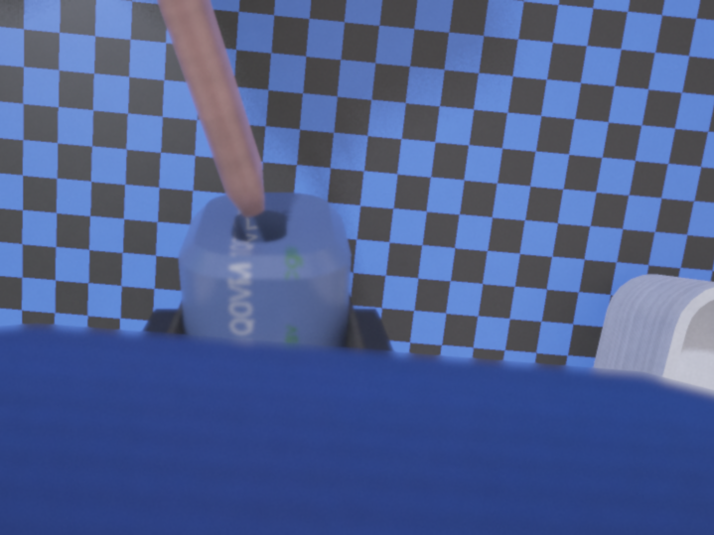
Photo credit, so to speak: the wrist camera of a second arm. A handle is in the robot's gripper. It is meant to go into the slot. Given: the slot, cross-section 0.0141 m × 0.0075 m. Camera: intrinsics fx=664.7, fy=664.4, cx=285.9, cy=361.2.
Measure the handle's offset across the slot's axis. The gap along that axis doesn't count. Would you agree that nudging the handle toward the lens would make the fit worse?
Yes

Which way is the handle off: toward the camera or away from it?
Toward the camera, 1.8 mm.

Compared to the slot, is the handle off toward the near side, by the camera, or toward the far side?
Toward the near side, 1.8 mm.

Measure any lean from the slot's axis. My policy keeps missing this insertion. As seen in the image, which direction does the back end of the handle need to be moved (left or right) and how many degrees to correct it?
Right, 16.5 degrees

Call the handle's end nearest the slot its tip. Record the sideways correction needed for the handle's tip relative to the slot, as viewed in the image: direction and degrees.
Left, 16.5°

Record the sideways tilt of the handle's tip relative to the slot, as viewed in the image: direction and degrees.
Right, 16.5°

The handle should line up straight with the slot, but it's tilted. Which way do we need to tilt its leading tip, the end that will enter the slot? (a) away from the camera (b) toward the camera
b

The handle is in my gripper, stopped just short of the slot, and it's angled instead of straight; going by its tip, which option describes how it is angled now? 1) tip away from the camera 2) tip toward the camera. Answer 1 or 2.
1

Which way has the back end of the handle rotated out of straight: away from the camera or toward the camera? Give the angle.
Toward the camera, 4.5°

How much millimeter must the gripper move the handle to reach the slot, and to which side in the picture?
0.8 mm to the right

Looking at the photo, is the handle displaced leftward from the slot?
Yes
